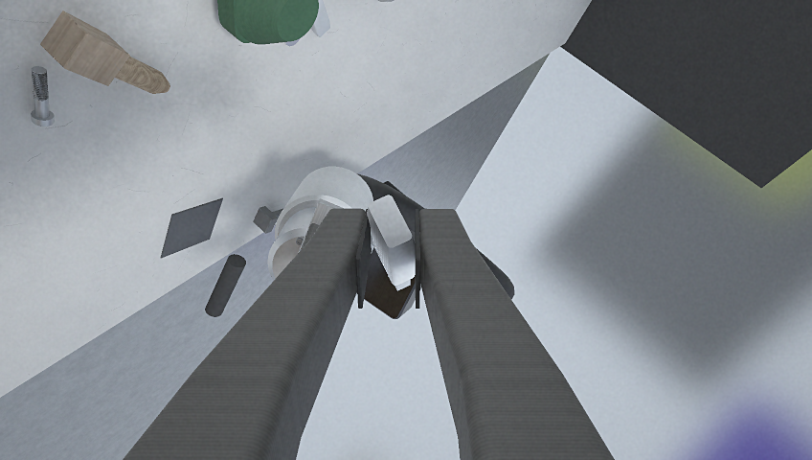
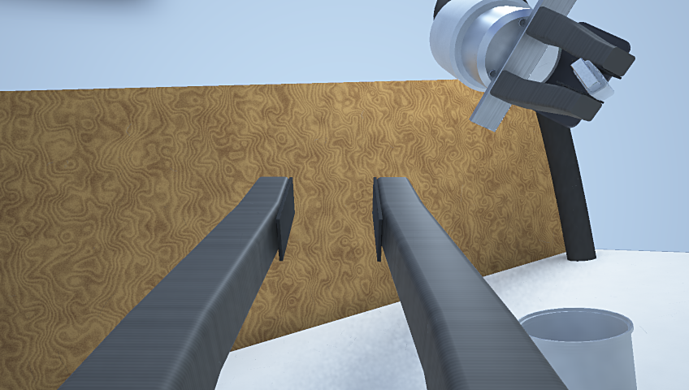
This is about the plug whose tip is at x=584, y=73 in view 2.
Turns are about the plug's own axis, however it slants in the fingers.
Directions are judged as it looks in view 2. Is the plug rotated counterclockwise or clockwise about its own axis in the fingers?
Clockwise
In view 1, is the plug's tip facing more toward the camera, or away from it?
Away
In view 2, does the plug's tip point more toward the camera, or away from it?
Toward
